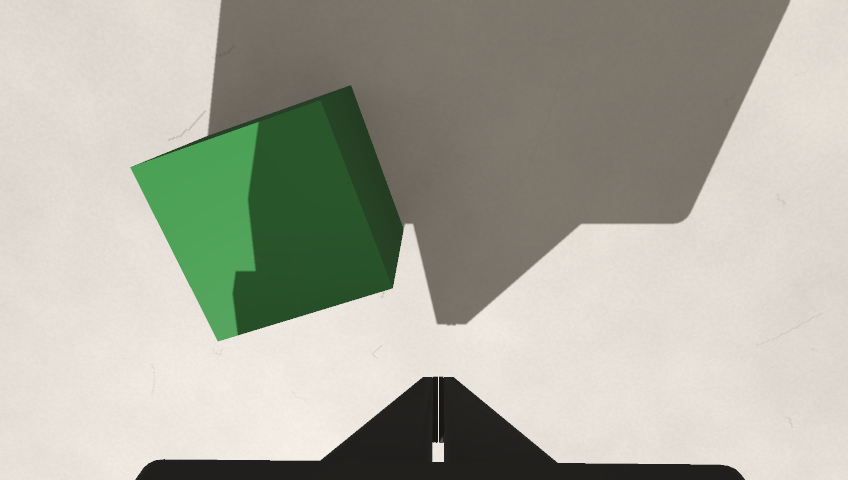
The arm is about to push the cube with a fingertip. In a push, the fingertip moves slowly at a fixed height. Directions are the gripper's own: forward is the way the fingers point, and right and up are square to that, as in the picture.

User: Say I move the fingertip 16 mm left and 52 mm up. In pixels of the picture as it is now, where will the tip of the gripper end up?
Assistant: (360, 172)

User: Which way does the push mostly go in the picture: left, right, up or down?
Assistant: up

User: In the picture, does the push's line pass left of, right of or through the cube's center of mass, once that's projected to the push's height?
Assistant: Right of it

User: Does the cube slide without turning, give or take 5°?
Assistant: No
